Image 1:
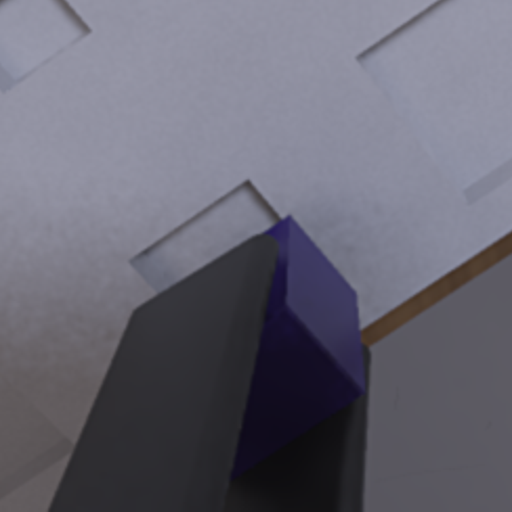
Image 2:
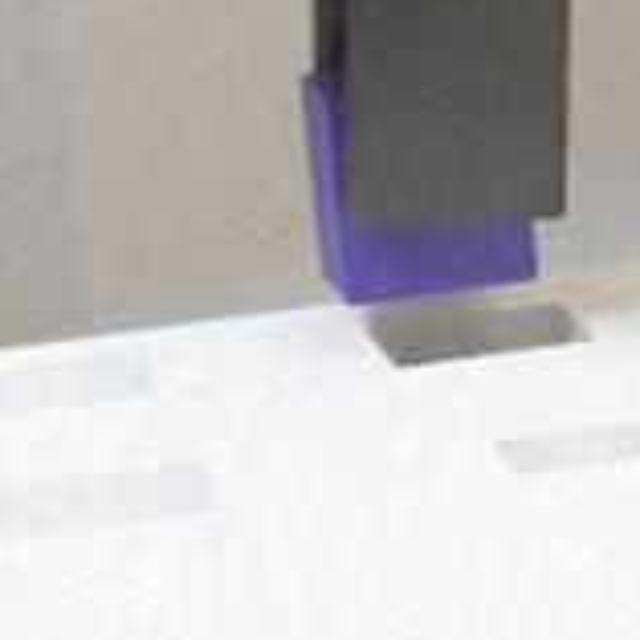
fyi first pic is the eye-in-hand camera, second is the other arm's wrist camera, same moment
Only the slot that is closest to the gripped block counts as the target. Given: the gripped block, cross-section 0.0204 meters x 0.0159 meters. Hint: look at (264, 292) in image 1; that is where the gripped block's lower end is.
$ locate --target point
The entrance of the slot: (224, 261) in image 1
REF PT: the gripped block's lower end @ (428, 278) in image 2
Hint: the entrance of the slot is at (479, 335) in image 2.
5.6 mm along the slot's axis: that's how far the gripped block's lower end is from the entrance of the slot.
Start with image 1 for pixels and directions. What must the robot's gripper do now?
Move the gripped block 6.3 mm to the left and 0.9 mm toward the viewer. Then guide it straight in.
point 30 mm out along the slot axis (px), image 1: (200, 398)
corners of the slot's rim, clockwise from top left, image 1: (127, 261), (248, 178), (319, 262), (201, 341)
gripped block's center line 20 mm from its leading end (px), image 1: (257, 385)
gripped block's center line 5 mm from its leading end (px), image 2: (424, 233)
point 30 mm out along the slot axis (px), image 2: (453, 55)
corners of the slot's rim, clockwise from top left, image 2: (364, 331), (558, 303), (598, 340), (395, 369)
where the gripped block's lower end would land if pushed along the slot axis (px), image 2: (433, 329)
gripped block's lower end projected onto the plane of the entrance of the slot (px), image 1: (266, 271)

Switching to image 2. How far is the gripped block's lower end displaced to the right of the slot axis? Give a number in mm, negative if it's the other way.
-4.8

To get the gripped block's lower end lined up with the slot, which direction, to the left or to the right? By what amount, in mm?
right, 4.8 mm
